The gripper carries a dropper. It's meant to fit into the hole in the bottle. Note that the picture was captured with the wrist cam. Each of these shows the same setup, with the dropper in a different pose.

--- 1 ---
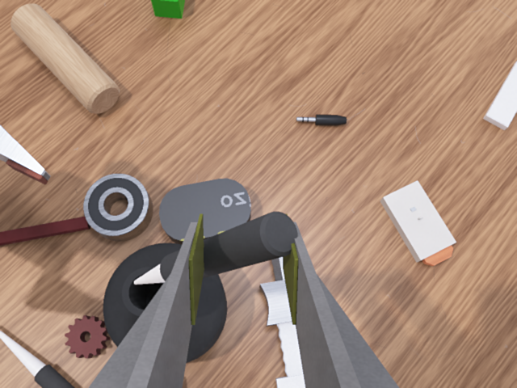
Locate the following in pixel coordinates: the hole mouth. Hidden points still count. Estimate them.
x=146, y=291

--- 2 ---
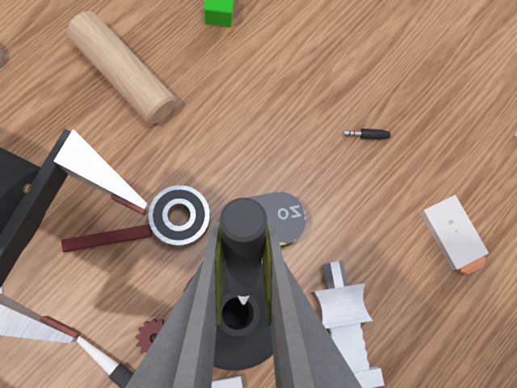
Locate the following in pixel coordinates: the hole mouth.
x=237, y=313

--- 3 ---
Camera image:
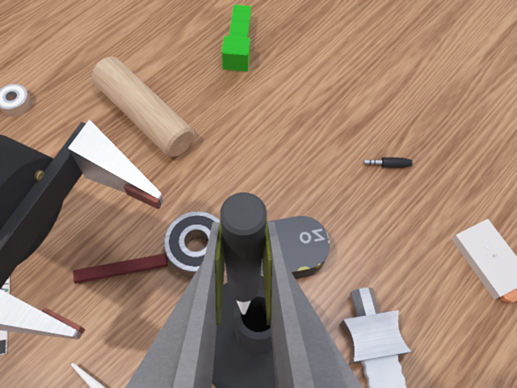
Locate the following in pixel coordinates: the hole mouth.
x=258, y=314

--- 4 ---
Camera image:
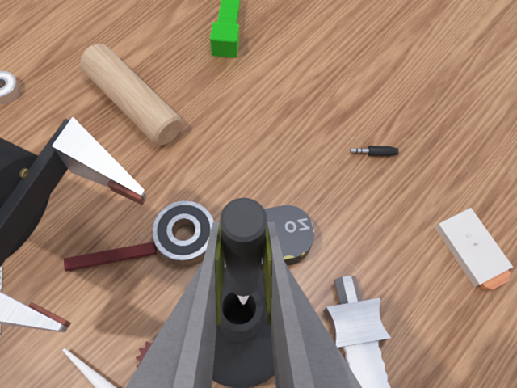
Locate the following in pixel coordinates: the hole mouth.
x=239, y=307

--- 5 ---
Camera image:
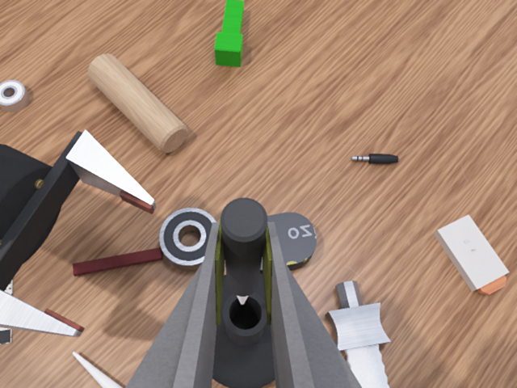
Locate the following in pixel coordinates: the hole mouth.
x=245, y=312

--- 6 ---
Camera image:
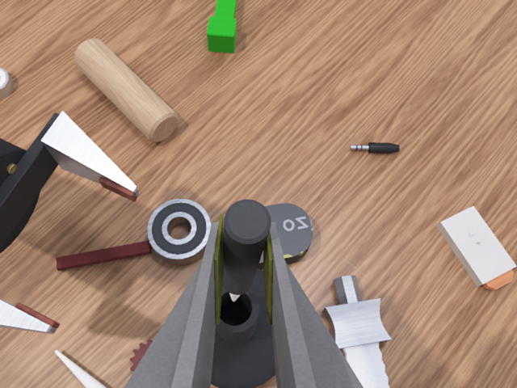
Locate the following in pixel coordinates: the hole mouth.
x=234, y=307

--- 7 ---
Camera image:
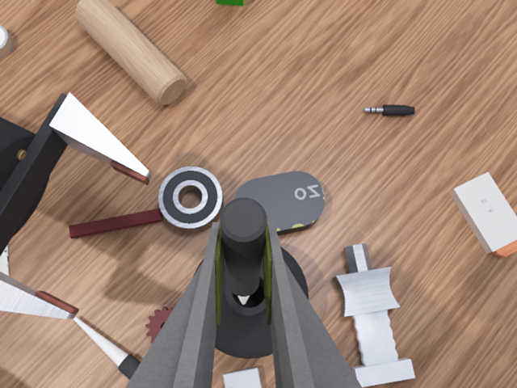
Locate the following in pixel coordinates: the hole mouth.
x=249, y=290

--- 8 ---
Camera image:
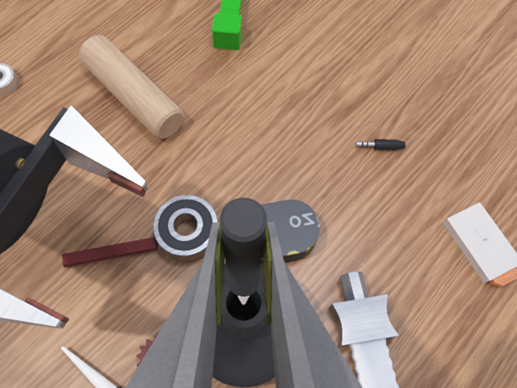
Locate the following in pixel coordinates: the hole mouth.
x=243, y=302
